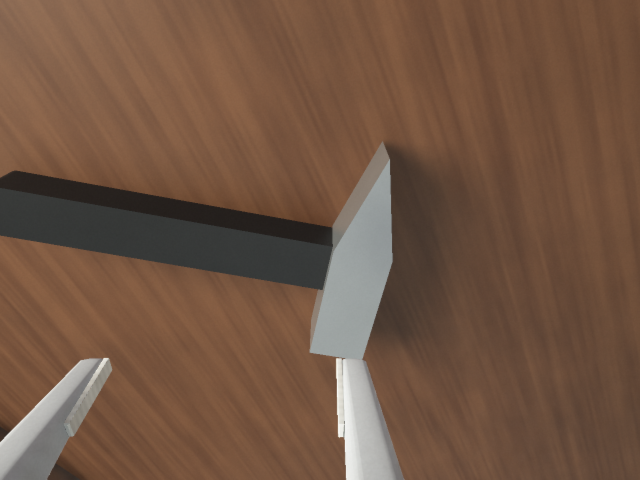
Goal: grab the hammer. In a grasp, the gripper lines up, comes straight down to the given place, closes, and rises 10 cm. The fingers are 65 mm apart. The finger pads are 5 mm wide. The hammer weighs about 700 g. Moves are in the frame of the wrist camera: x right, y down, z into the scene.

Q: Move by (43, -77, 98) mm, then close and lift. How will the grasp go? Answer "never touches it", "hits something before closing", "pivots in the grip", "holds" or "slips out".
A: pivots in the grip

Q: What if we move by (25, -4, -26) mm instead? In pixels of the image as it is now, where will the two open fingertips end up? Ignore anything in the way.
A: (168, 376) and (450, 376)

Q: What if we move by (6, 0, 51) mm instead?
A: (183, 329) and (346, 329)

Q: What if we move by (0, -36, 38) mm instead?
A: (158, 239) and (332, 238)
